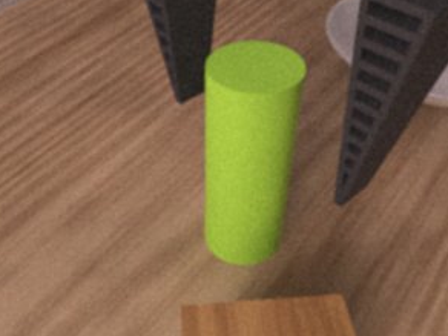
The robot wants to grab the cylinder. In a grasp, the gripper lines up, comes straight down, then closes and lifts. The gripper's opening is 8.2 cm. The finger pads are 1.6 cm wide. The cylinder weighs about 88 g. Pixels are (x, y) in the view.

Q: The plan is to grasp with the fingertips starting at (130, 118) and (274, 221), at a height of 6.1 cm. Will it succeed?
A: No.
